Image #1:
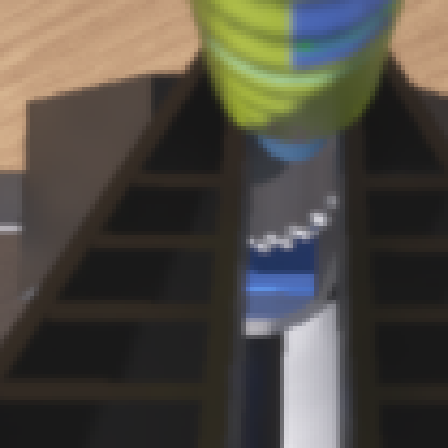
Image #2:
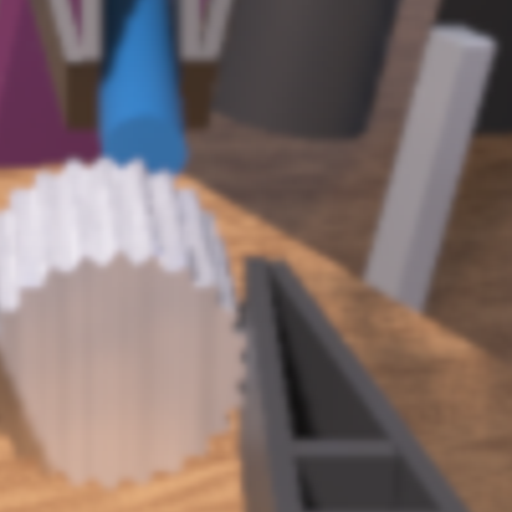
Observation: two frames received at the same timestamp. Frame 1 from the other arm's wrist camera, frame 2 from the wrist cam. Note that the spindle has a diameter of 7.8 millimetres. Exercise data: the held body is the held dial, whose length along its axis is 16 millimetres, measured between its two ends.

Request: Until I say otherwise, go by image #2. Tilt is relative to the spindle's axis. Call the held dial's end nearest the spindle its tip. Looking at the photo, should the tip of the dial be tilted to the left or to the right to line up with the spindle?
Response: To the right.
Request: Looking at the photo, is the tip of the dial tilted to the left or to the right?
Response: To the left.
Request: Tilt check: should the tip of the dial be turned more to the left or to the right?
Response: right
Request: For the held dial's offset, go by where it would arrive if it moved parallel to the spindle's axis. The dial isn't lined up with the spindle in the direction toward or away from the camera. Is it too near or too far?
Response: Too near
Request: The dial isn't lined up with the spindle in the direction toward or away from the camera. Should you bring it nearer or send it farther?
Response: Farther
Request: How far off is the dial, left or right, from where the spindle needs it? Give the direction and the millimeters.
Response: 4 mm left
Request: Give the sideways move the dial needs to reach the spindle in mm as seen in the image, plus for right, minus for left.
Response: +4 mm
